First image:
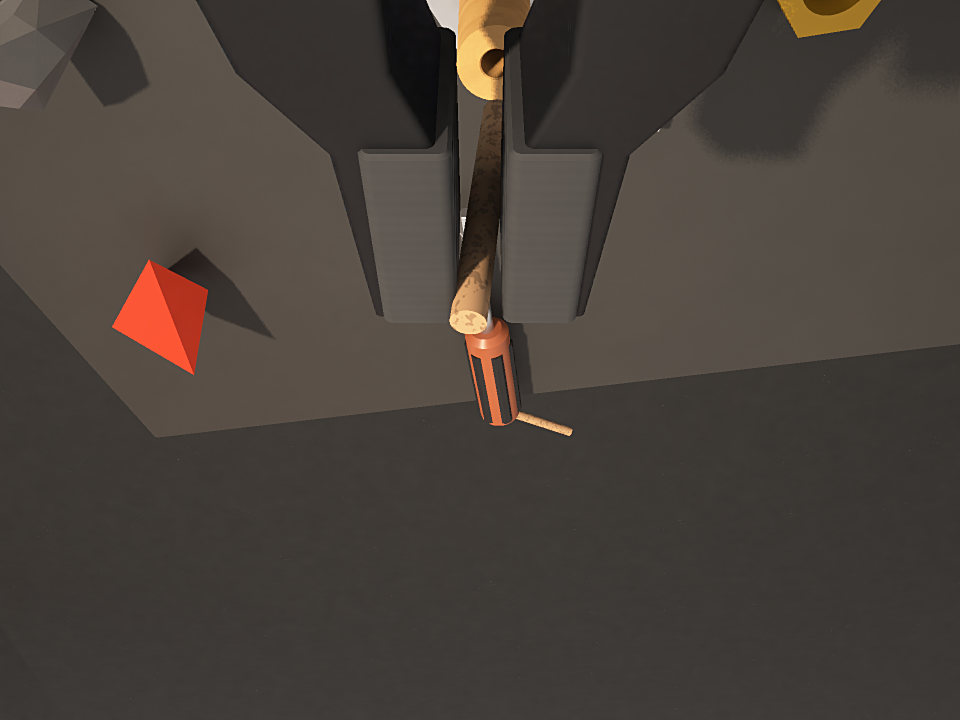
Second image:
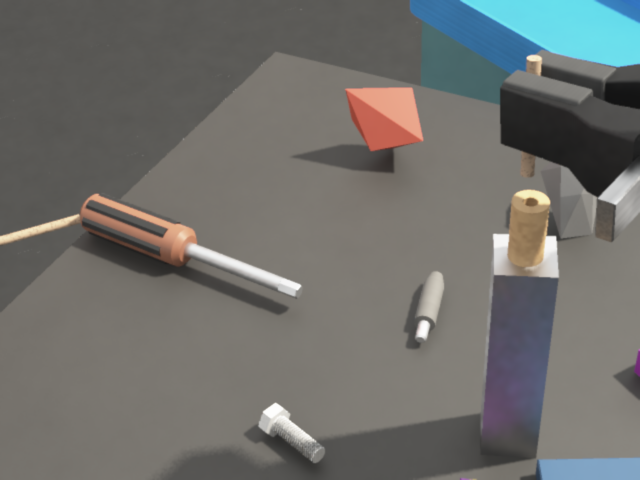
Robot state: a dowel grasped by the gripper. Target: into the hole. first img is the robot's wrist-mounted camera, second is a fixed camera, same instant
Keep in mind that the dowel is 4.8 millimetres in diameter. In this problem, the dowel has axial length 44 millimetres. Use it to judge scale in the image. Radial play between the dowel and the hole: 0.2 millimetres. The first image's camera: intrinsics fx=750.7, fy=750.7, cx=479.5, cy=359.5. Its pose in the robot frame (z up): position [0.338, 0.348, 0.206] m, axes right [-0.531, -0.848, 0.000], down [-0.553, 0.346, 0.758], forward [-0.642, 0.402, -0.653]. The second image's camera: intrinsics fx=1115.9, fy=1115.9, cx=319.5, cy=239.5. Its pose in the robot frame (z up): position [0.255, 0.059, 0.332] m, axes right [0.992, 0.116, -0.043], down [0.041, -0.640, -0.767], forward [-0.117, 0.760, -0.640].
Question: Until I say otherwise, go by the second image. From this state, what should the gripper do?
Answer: Swing the dowel's rear end 7.4° towards the camera, pivoting on its tip. Move the dowel 2 mm right and 1 mm towards the camera. Then push it straight in.
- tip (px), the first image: (497, 112)
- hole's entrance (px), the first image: (496, 64)
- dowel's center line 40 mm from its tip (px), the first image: (471, 299)
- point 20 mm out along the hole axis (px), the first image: (498, 130)
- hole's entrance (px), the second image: (530, 201)
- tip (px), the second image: (527, 174)
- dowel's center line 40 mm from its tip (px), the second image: (533, 69)
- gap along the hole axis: 11 mm
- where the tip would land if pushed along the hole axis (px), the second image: (525, 199)
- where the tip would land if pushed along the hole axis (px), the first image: (496, 76)
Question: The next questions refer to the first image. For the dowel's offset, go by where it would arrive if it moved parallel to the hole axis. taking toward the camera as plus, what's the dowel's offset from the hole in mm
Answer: -2 mm
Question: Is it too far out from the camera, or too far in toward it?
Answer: Too far out from the camera, 2 mm.
